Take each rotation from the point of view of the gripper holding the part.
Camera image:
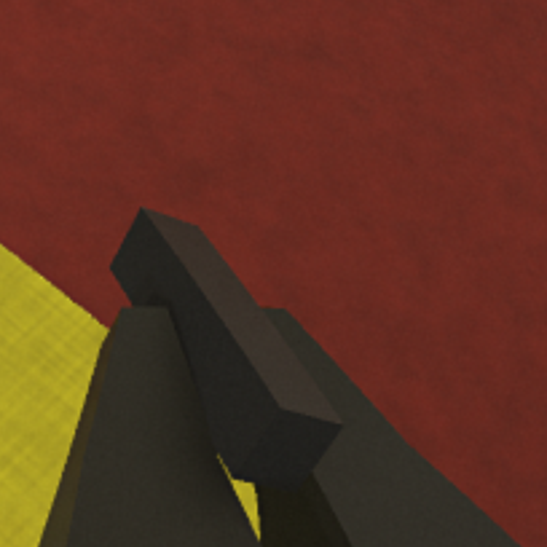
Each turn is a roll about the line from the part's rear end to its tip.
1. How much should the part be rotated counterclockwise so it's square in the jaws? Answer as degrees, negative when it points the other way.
15.8
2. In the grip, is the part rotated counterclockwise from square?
No
